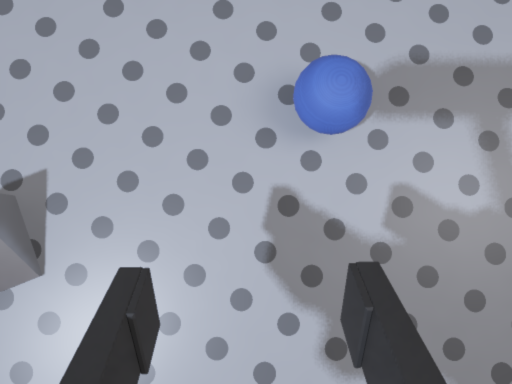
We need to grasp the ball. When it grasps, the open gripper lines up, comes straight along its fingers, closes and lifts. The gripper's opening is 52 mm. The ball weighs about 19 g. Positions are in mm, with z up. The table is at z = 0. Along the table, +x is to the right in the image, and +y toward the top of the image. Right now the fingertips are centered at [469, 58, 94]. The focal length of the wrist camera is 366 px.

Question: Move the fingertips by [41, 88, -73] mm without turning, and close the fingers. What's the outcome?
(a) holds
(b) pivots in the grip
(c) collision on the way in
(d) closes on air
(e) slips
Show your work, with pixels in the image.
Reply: Open fingertips: [280, 90] and [384, 88]
Their height above the table: 22 mm
Way in: clear.
The fingers overlap it by 19 mm from their tips.
Width at the pads: 38 mm
Once gripped, the pads press on it about 15° from head-on.
Weight: about 19 g
Center of mass: [332, 95]
The pads can hold that.
Answer: a

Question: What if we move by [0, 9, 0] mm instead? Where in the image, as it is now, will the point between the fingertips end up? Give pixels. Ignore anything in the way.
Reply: [250, 261]

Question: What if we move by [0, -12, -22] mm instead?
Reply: [250, 319]
